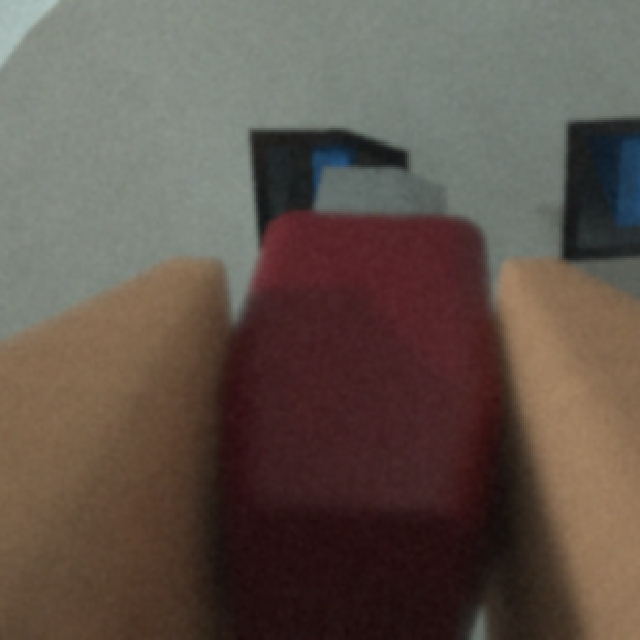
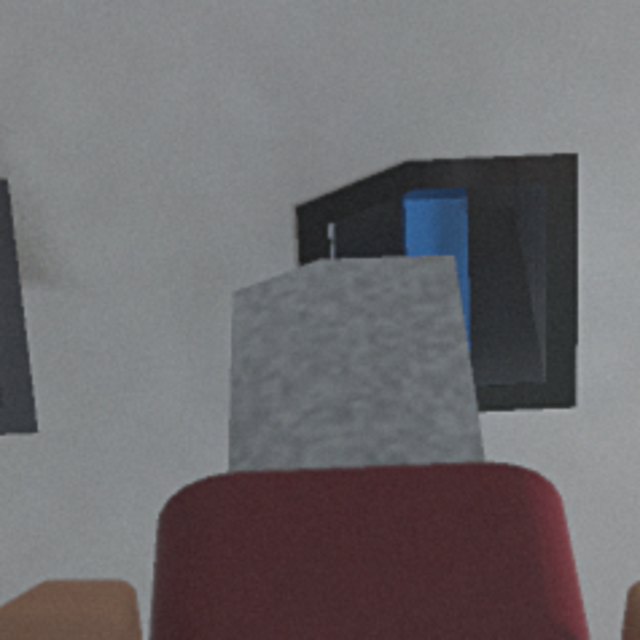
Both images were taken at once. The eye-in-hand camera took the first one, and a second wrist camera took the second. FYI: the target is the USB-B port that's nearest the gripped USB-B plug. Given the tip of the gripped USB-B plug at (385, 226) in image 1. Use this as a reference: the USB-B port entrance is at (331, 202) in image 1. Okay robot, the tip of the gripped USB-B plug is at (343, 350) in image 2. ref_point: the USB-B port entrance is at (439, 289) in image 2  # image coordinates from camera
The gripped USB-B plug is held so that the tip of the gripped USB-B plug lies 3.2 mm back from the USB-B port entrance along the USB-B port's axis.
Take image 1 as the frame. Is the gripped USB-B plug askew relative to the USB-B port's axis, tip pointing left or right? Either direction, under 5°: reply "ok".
ok
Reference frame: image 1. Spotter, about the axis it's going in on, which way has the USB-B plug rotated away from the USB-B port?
Clockwise
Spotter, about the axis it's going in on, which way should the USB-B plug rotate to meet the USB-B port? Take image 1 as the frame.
Counterclockwise
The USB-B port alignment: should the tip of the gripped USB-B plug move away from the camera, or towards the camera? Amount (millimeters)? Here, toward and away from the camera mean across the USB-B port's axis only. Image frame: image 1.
0.4 mm away
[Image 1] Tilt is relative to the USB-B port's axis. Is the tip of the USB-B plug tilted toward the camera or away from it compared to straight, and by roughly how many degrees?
Away from the camera, 5°
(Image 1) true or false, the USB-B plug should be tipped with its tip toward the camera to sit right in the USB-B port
true
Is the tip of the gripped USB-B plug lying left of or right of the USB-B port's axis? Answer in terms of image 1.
right
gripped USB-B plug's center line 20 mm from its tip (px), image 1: (366, 419)
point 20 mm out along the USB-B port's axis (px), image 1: (307, 404)
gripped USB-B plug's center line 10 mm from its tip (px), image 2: (357, 585)
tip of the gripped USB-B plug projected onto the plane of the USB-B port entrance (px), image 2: (342, 295)
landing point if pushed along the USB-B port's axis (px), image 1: (385, 200)
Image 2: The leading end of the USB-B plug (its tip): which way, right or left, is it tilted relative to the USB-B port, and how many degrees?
Left, 2°
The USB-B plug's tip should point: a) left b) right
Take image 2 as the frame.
b
